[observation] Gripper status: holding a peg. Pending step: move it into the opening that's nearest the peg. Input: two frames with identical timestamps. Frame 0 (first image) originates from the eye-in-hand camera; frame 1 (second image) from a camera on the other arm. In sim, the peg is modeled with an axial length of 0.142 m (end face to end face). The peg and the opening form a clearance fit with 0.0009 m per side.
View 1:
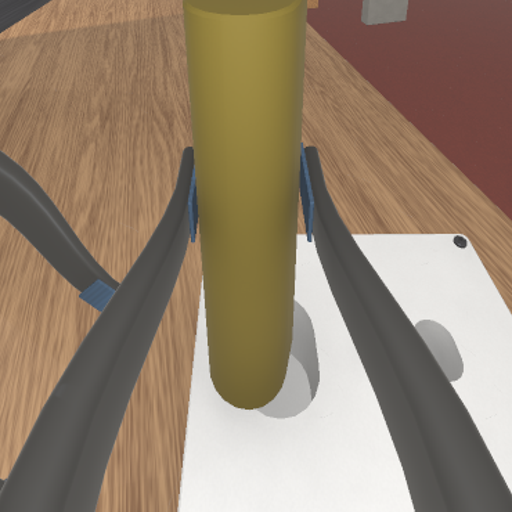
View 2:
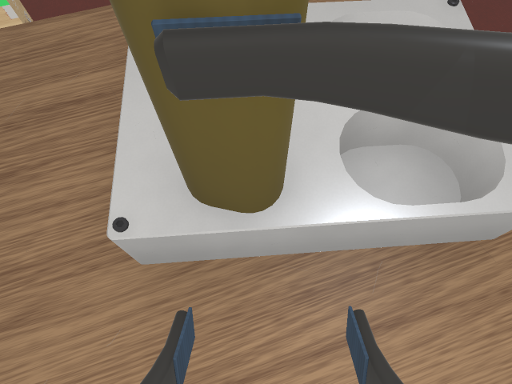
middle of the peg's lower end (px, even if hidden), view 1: [252, 346]
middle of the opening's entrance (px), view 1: [276, 348]
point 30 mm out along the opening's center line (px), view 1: [277, 294]
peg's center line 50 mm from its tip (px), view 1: [251, 250]
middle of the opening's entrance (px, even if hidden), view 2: [235, 160]
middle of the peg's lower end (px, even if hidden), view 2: [235, 179]
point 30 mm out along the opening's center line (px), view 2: [229, 115]
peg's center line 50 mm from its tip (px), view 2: [223, 95]
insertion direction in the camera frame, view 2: [-0.01, 0.42, 0.91]
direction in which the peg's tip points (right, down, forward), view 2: [-0.01, 0.42, 0.91]
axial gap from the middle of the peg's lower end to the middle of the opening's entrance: 0.8 mm
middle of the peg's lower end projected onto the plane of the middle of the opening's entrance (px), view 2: [235, 180]
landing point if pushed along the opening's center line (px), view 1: [252, 347]
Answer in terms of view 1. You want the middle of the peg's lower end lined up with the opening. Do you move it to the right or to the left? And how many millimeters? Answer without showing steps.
right, 9.1 mm
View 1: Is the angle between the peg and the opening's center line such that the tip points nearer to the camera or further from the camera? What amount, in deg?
0°
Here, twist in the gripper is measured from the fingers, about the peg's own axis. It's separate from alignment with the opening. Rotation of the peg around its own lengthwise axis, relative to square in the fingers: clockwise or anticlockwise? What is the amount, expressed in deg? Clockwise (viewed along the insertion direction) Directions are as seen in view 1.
clockwise, 17°
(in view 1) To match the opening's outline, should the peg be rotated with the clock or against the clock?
against
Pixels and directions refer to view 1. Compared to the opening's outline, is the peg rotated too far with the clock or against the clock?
with
